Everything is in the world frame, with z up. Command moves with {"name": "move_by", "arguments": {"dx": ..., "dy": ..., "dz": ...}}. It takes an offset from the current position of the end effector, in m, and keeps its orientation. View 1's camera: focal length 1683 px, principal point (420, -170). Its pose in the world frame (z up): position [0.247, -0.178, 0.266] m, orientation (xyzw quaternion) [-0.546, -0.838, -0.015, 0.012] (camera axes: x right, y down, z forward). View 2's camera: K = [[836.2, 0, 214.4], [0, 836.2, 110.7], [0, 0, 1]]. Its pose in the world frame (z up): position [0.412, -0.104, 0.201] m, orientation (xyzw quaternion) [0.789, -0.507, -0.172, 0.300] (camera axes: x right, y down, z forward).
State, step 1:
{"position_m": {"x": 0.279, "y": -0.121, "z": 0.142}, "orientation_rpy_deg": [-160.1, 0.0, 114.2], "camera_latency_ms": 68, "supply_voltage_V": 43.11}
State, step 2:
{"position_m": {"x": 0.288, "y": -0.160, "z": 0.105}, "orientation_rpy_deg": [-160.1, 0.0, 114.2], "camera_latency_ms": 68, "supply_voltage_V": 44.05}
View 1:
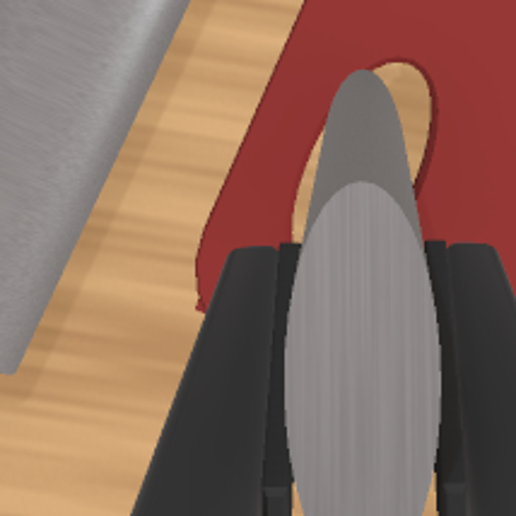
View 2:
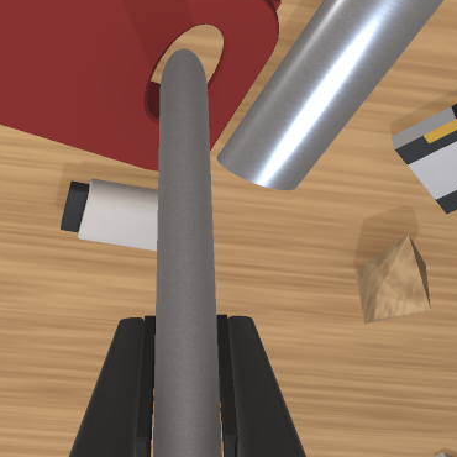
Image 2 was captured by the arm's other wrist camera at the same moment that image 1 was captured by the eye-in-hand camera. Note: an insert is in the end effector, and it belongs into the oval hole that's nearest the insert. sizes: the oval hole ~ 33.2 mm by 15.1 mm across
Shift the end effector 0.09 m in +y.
{"name": "move_by", "arguments": {"dx": 0.000, "dy": 0.090, "dz": 0.000}}
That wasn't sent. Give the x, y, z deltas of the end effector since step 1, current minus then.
{"x": 0.009, "y": -0.039, "z": -0.037}
